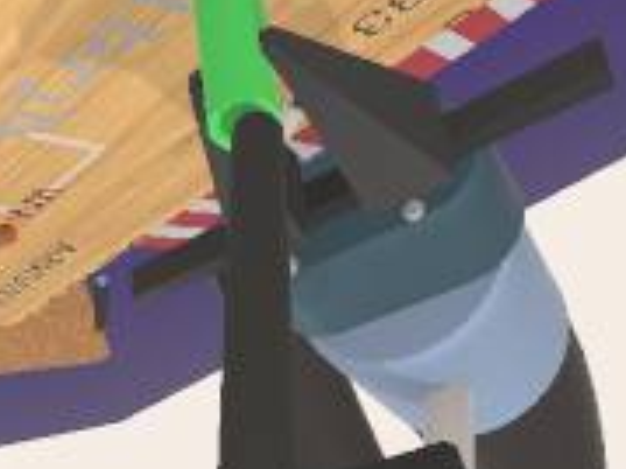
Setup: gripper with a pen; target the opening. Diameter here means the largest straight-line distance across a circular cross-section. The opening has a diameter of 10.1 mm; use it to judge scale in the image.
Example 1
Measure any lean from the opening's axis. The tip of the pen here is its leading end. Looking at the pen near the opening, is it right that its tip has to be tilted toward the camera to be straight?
Yes
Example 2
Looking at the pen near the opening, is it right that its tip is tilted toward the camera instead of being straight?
No
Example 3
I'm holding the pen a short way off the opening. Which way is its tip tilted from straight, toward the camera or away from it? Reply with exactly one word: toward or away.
away
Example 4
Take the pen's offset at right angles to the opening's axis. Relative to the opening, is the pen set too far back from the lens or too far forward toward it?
Too far forward toward the lens, 5 mm.
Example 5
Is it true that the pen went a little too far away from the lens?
No
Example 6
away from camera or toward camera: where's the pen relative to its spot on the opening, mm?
toward camera, 5 mm
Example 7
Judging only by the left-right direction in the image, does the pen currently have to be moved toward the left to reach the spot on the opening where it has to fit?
Yes
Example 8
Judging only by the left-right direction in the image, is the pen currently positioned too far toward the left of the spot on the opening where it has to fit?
No
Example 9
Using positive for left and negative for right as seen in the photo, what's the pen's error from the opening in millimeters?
-3 mm
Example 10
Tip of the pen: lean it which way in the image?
Left
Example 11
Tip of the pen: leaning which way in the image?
Right
